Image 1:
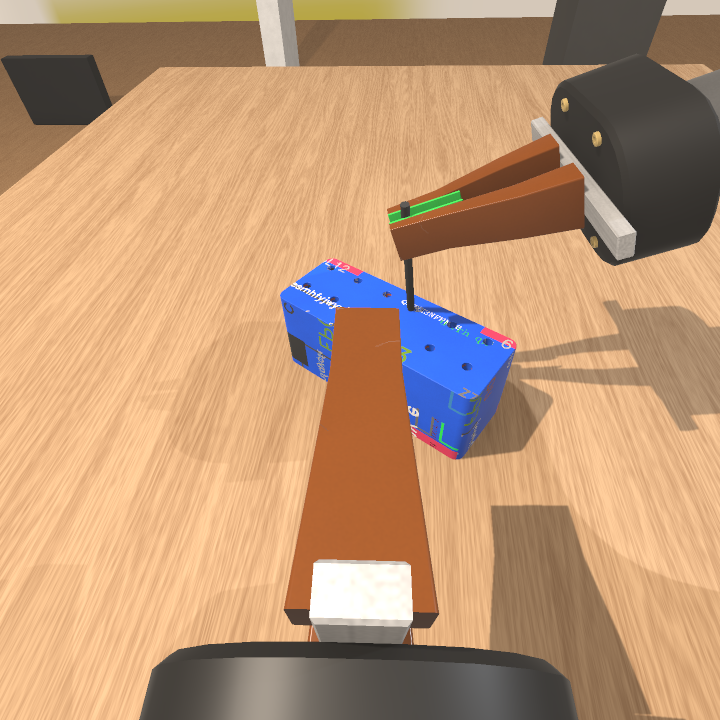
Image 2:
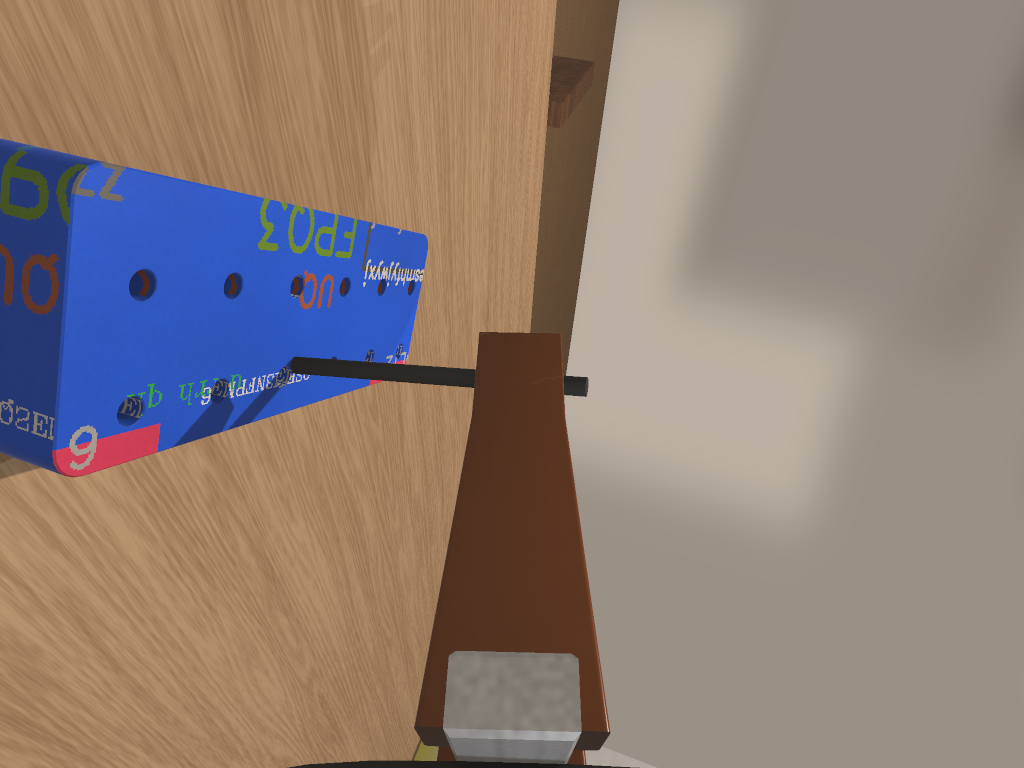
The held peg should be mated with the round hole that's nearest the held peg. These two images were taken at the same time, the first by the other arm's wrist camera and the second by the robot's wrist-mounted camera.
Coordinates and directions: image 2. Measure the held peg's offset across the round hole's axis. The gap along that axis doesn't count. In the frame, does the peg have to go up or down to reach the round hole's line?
It has to go down in the frame.
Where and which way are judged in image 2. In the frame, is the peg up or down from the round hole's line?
It's up from the line in the frame.
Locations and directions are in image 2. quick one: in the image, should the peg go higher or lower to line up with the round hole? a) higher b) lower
b
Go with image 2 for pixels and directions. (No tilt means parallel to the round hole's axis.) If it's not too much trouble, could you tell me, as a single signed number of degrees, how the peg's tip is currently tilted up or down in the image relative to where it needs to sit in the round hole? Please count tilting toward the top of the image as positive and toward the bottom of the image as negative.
-10.2°
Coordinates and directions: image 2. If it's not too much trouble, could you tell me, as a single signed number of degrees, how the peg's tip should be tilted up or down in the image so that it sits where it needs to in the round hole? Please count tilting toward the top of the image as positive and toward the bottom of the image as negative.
+10.2°
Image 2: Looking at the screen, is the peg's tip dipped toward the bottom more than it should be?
Yes
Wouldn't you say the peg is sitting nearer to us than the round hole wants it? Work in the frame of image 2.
No
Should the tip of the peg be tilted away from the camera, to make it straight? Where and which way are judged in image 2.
No
